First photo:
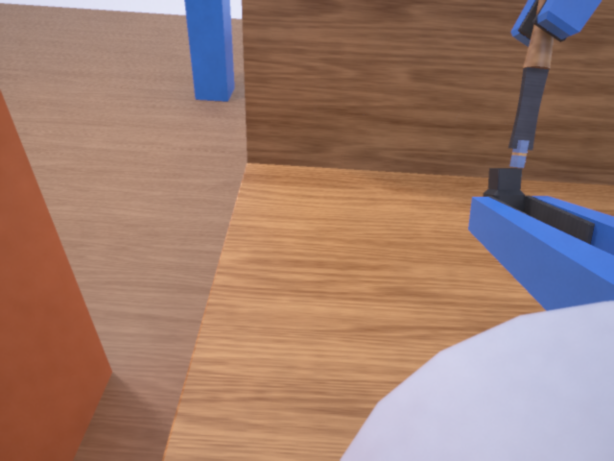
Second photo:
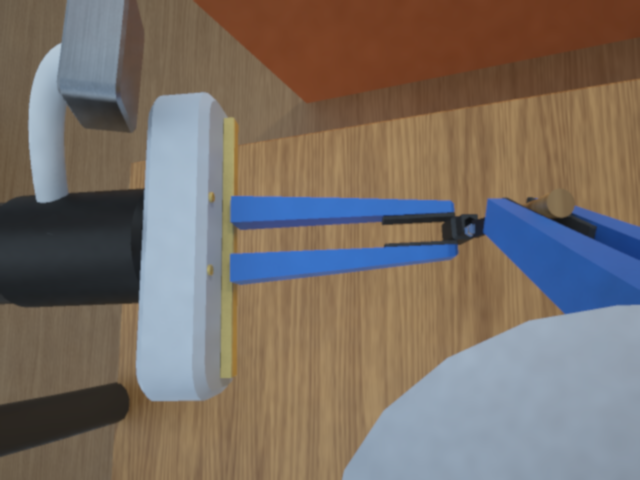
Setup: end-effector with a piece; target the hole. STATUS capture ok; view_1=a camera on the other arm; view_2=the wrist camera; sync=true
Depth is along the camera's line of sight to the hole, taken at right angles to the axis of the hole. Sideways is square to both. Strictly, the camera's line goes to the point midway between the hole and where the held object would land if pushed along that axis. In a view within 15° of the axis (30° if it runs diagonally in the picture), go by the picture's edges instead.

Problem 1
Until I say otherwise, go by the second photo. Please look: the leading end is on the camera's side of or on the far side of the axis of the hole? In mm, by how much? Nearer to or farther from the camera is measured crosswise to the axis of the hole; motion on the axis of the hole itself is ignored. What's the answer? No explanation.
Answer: 2.5 mm to the camera's side
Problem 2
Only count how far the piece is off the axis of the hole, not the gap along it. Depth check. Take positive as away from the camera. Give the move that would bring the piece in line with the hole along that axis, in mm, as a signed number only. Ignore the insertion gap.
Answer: +2.5
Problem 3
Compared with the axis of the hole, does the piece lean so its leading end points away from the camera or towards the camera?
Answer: away
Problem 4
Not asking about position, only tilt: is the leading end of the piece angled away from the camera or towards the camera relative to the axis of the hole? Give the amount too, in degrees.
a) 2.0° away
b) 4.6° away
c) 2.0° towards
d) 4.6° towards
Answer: b
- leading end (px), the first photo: [516, 167]
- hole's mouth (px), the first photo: [505, 168]
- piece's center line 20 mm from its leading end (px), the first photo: [528, 108]
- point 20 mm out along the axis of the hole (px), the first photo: [509, 110]
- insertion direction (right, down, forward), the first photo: [0.01, 0.98, 0.18]
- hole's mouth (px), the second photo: [470, 223]
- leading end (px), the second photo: [469, 230]
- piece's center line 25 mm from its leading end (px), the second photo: [493, 223]
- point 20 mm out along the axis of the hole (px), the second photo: [489, 211]
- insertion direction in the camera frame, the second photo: [-0.05, 0.20, 0.98]
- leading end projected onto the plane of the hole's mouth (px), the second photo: [469, 231]
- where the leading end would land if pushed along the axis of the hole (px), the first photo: [516, 168]
